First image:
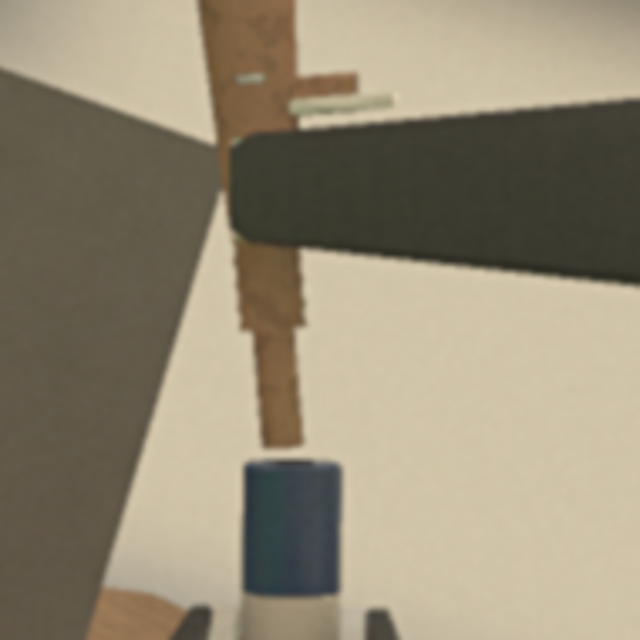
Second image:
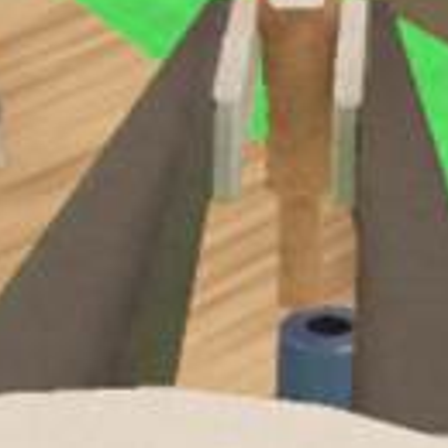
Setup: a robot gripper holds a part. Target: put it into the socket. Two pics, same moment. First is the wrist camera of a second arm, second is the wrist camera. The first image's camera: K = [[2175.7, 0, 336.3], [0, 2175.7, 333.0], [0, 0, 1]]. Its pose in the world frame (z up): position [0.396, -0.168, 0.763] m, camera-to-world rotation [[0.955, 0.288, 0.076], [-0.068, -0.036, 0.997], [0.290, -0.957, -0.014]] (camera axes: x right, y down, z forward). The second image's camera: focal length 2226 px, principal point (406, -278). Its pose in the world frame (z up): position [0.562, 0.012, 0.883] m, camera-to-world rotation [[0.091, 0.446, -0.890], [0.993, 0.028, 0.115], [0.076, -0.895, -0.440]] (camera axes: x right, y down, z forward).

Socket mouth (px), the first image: (292, 462)
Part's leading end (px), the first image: (282, 447)
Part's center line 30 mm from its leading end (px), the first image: (255, 111)
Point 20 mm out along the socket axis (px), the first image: (295, 242)
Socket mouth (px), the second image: (329, 325)
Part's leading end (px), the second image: (300, 303)
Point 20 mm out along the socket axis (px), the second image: (338, 111)
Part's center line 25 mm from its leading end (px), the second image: (299, 27)
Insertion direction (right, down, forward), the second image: [-0.05, 0.98, 0.18]
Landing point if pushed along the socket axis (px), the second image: (299, 320)
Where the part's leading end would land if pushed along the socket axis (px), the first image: (282, 465)
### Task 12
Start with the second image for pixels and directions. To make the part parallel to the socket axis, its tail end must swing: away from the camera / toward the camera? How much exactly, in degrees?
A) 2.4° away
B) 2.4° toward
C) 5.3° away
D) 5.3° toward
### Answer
D
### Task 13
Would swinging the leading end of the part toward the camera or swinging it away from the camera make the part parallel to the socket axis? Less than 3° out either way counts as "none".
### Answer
Away
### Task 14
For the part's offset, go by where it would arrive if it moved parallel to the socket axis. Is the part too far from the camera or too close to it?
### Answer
Too far from the camera, by 0.8 mm.
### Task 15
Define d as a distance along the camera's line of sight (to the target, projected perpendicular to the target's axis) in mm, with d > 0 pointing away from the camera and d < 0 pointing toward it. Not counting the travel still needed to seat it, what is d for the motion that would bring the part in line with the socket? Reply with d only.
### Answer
-0.8
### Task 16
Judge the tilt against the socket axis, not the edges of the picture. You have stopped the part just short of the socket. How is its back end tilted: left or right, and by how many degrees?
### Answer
Left, 2.4°
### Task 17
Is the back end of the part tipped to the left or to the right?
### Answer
left
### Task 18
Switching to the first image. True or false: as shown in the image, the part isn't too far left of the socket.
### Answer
False
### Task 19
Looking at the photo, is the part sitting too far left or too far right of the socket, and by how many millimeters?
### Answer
Too far left, 0.9 mm
